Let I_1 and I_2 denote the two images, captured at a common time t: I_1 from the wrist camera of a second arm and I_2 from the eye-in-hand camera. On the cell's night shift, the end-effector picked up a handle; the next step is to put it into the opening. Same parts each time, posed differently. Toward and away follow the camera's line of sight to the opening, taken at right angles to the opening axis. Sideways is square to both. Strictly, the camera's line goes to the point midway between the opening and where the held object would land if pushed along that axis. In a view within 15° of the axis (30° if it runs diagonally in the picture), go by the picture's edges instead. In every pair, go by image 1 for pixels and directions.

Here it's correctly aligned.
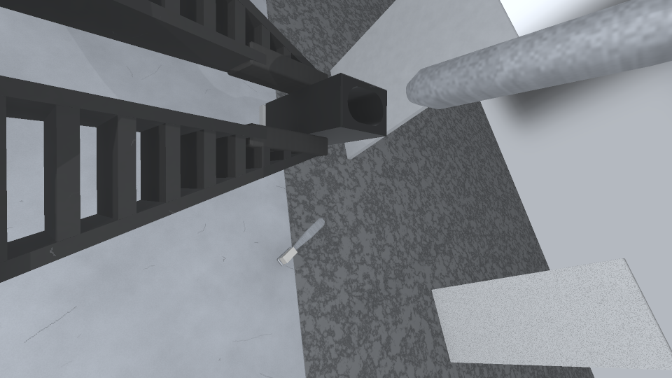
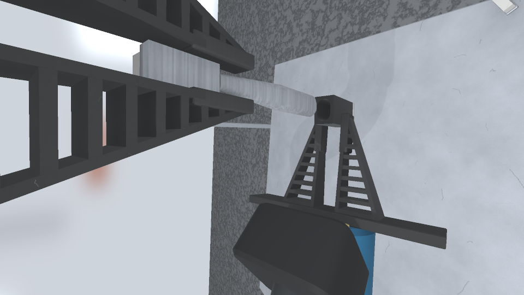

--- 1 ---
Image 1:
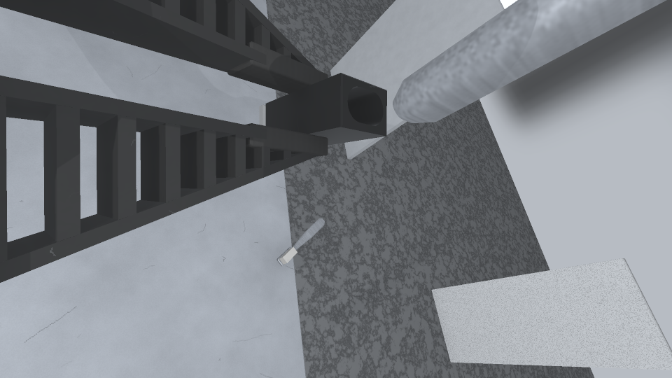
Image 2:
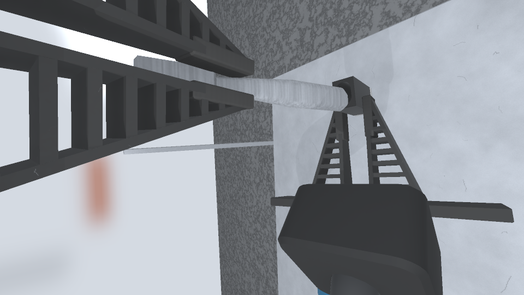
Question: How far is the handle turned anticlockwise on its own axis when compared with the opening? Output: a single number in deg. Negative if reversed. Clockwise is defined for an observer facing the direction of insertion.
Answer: -4

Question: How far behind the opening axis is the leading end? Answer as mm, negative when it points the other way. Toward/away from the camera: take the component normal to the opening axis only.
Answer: -9.6
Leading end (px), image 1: (404, 111)
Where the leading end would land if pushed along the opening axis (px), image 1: (344, 124)
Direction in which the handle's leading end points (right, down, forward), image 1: [-0.66, 0.31, 0.69]
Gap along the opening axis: 17.0 mm

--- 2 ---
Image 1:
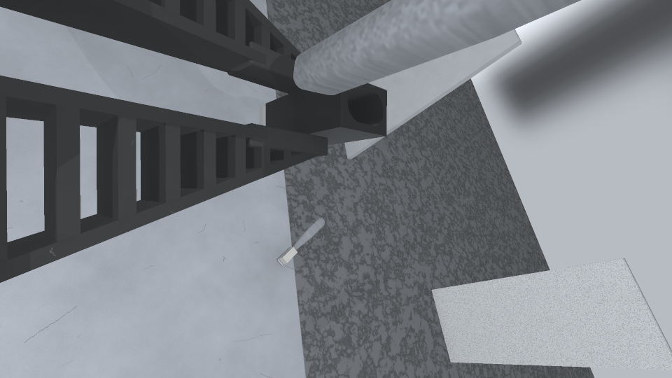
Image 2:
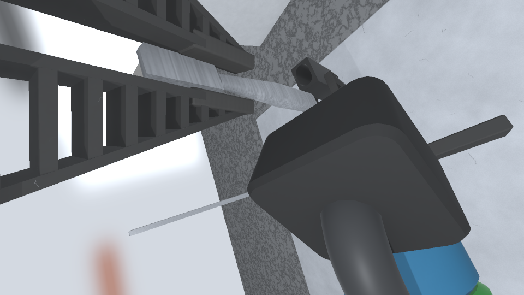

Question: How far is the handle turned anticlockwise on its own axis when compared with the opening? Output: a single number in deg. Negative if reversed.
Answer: 2

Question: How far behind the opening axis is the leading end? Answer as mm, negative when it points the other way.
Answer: -16.8
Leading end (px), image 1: (307, 80)
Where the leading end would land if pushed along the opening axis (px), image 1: (307, 80)
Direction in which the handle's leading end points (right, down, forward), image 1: [-0.67, 0.00, 0.74]
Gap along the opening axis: 0.2 mm
